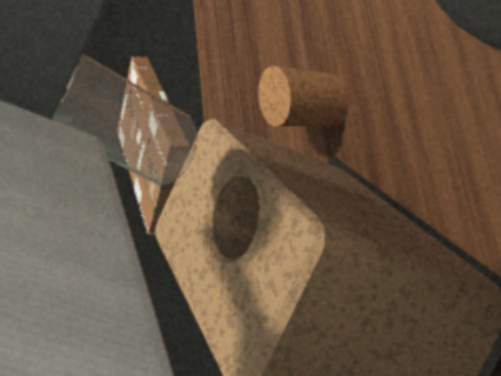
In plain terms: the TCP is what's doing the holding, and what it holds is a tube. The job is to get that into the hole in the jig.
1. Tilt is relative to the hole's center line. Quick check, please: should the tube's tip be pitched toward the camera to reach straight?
Yes
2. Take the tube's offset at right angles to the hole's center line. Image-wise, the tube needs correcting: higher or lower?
Lower
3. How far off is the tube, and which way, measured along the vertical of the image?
13.8 mm toward the top
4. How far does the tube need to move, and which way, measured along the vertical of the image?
13.8 mm toward the bottom
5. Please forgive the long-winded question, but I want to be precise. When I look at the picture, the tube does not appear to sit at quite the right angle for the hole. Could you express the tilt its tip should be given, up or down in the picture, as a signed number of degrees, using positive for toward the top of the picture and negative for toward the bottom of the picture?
+6°
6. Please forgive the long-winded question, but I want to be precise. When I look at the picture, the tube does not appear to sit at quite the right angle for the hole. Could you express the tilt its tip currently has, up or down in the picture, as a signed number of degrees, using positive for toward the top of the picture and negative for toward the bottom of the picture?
-6°
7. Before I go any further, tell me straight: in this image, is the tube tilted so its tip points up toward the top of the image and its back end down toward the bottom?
No
